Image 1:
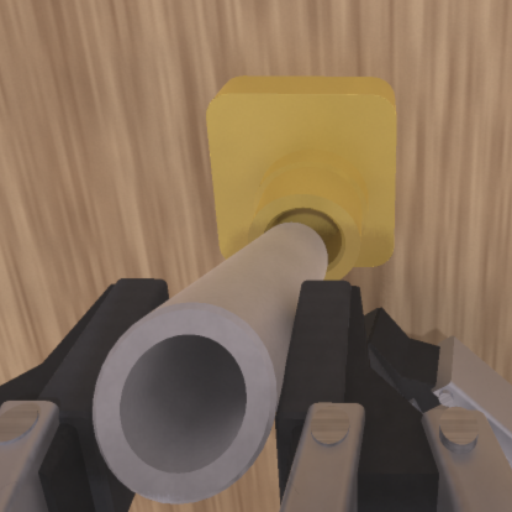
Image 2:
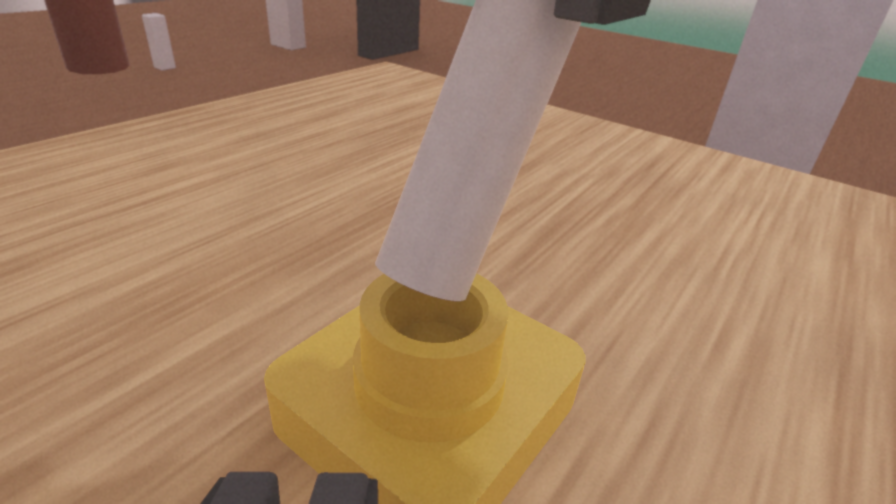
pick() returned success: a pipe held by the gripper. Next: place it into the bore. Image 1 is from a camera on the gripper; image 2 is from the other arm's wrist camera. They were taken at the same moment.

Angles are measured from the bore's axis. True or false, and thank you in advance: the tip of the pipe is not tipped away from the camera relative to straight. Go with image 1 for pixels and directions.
False
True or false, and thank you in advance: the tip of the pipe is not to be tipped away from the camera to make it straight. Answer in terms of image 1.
True
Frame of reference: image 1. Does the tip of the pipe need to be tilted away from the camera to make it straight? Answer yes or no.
no
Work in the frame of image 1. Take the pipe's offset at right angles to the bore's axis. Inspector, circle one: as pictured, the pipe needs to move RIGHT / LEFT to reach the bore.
Right
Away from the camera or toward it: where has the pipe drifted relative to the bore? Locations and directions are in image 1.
Away from it
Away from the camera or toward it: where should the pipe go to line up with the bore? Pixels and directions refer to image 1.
Toward it
